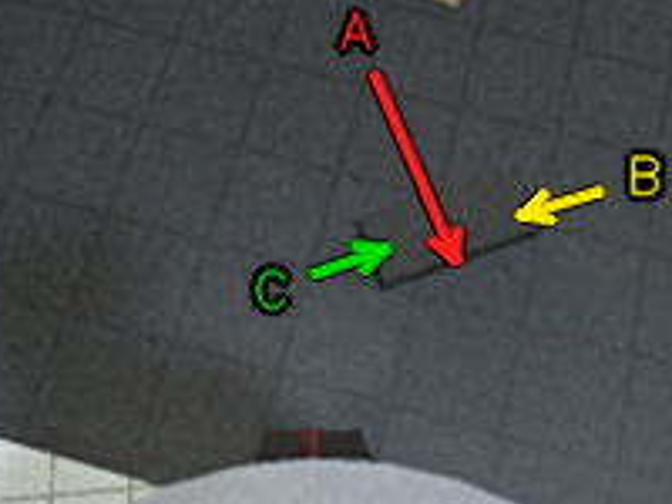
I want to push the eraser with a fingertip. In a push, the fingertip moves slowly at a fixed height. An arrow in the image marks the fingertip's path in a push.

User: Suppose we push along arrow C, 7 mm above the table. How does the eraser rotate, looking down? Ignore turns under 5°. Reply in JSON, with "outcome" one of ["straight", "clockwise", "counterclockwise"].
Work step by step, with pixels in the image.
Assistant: The push goes from [314, 274] to [385, 249].
In the image, it goes mostly right.
The center of mass is at [449, 227].
The push's line passes through the center of mass.
Pushing right, through the center of mass, slides it with almost no turn.
Answer: {"outcome": "straight"}
